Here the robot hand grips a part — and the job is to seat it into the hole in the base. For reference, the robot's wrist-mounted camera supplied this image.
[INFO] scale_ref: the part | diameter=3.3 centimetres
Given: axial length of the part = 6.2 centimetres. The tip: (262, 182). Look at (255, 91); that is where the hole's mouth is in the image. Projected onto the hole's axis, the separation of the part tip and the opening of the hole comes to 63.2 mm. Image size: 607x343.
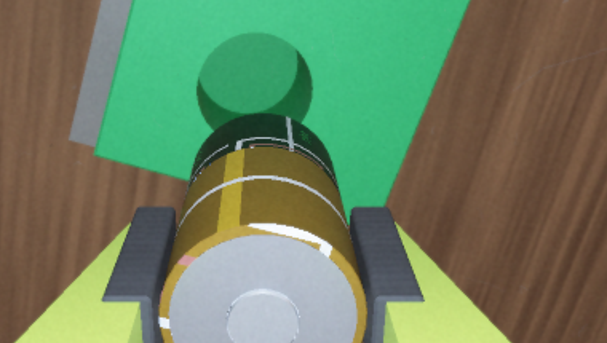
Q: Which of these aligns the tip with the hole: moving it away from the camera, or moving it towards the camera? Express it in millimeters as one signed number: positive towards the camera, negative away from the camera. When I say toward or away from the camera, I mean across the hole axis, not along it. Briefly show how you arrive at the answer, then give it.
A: Tip at (262, 182), hole at (255, 91)
Gap along the axis ≈ 63.2 mm
Pushed straight in, it lands at (246, 108)
Its miss has a component of 13.9 px away from the camera
Scale that way ≈ 3.23 px/mm
Offset = 13.9 / 3.23 = 4.3 mm
Answer: 4.3
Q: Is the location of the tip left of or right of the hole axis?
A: Left
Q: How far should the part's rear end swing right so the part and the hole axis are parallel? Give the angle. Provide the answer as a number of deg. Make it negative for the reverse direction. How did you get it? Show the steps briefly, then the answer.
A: Tip at (262, 182)
50 mm back along its center line: (262, 286)
If it were straight, that would be at (286, 286)
The difference has a component of 22.8 px left
At about 5.85 px/mm, that's 22.8 / 5.85 = 3.9 mm
Its rear end leans asin(3.9 / 50) = 4° that way, so its tip points right
Answer: 4
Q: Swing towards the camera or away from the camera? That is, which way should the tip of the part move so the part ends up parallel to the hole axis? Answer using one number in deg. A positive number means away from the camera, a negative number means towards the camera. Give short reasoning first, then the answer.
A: Tip at (262, 182)
50 mm back along its center line: (262, 286)
If it were straight, that would be at (286, 286)
The difference has a component of 5.5 px towards the camera
At about 5.12 px/mm, that's 5.5 / 5.12 = 1.1 mm
Its rear end leans asin(1.1 / 50) = 1° that way, so its tip points away from the camera
Answer: -1
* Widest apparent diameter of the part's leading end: 143 px
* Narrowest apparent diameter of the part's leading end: 133 px
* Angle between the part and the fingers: 0°
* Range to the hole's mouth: 23.6 cm
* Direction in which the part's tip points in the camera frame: [0.00, -0.42, 0.91]
